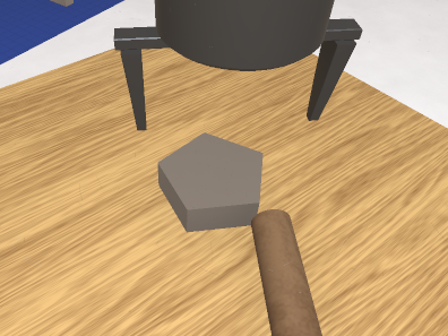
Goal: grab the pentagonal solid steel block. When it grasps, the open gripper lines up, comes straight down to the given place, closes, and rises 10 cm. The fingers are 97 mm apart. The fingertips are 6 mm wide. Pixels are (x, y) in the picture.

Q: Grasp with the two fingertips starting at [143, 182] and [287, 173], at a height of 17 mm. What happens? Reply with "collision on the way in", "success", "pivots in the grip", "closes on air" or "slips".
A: success
